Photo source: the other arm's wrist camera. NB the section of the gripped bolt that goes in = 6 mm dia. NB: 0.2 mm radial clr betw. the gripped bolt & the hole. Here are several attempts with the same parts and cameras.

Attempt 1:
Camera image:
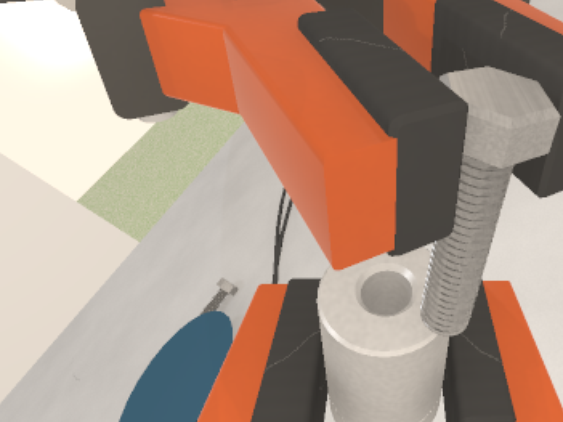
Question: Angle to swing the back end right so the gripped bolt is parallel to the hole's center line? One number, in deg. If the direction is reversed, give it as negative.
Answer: -4.5
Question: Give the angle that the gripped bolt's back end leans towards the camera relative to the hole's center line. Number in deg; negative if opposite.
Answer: -2.7
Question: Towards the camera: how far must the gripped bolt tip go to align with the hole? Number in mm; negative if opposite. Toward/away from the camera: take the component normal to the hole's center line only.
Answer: -3.3
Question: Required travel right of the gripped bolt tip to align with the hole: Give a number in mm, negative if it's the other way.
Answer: -7.1
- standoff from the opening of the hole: 0.4 mm

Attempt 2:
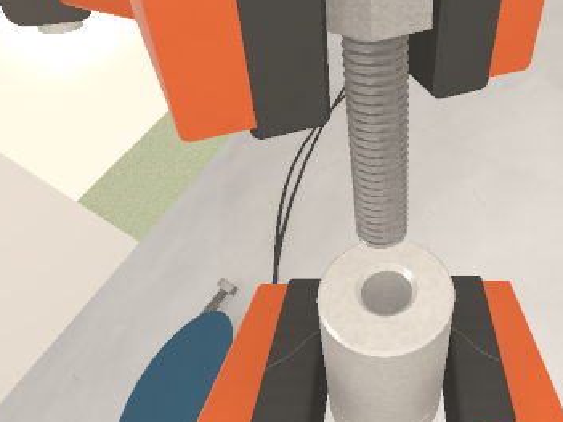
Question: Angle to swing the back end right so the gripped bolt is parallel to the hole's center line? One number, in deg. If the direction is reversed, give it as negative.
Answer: 1.6
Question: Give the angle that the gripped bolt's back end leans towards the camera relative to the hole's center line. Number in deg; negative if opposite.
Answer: -0.7
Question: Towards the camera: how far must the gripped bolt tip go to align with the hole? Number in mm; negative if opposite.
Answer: 1.2
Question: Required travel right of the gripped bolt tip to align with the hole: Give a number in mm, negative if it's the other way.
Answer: 0.6
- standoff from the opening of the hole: 8.8 mm

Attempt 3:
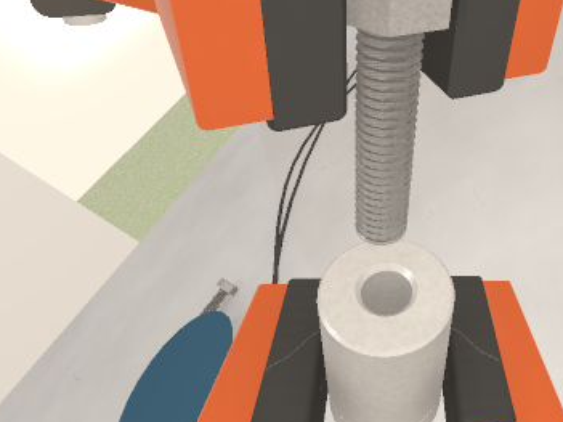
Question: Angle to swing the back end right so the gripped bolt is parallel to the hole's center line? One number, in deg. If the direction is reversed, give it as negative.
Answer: -1.9
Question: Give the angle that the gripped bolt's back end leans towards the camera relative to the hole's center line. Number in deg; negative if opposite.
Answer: -0.5
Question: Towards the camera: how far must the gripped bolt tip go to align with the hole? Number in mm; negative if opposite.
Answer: 1.3
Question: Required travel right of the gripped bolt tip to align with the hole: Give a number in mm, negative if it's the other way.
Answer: 0.7
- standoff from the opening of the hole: 9.2 mm

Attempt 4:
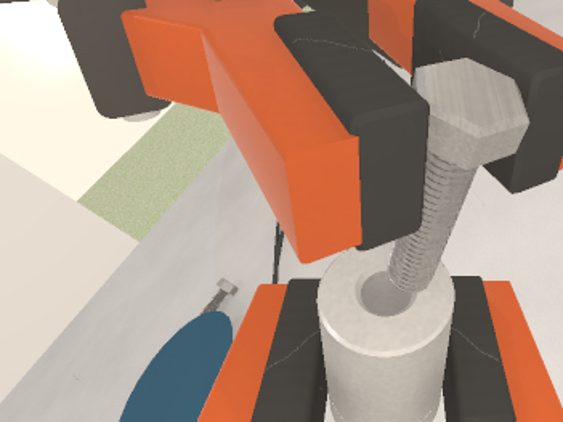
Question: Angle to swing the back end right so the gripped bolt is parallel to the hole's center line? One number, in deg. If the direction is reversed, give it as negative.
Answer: -8.5
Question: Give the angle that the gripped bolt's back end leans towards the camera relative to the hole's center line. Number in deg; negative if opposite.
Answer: 8.3
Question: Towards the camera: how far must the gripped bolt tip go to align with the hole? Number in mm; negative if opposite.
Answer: 1.9
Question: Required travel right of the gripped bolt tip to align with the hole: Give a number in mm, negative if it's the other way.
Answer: -2.8
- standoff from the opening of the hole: 0.7 mm

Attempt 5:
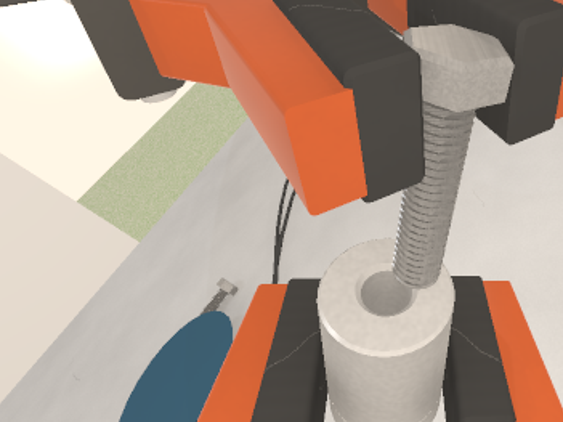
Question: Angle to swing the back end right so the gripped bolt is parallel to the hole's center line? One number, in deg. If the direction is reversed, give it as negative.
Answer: -4.9
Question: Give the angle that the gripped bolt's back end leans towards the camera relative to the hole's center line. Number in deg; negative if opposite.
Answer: -2.7
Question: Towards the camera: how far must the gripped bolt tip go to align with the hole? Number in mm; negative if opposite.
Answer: 0.6
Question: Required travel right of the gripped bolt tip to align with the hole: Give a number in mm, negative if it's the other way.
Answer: -3.5
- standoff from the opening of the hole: 2.7 mm

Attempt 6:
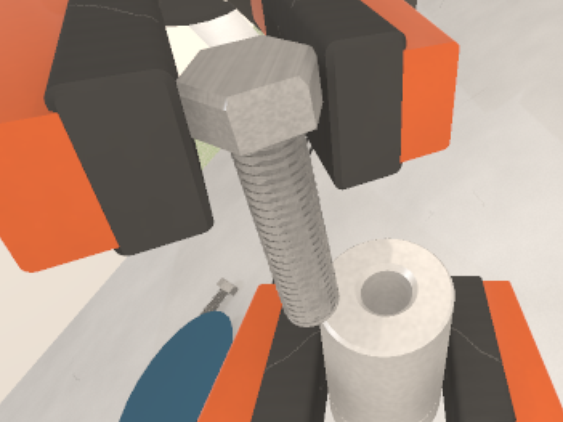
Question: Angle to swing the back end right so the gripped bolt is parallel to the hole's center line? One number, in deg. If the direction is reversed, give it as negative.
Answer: 4.3
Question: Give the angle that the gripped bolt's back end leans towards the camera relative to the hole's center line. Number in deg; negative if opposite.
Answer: 1.5
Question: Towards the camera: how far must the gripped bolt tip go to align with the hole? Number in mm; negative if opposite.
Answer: -3.4
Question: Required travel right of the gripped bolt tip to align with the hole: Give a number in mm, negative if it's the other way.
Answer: 8.5
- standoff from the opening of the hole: 3.6 mm

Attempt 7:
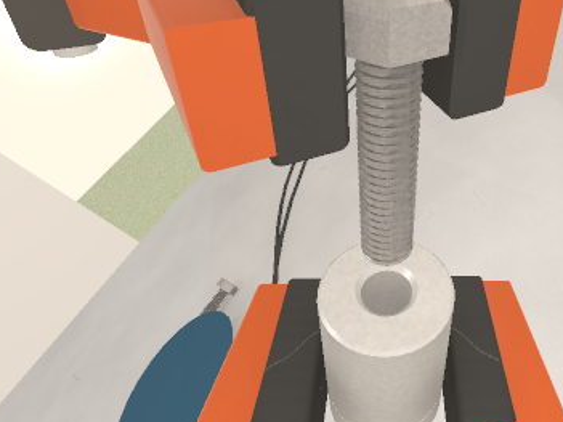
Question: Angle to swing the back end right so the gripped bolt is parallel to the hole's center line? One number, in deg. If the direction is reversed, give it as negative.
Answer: 0.0
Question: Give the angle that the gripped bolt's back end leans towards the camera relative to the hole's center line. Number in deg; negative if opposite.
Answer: 0.0
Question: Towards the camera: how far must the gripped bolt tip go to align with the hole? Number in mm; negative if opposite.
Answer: 0.0
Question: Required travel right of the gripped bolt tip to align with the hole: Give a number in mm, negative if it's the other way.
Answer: 0.0
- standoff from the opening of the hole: 7.4 mm

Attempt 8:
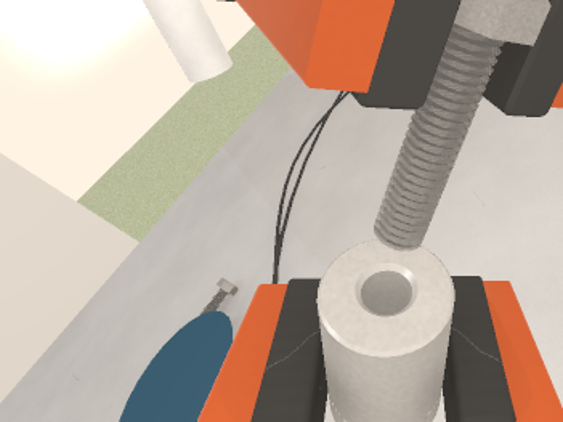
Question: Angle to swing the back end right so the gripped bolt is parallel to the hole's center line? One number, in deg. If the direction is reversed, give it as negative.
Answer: -15.8
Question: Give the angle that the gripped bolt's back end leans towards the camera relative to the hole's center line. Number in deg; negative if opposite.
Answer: -7.6
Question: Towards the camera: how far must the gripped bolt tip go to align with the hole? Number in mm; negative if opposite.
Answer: 0.5
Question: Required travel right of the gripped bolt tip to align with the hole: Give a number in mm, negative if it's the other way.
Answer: -1.2
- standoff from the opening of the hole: 9.0 mm
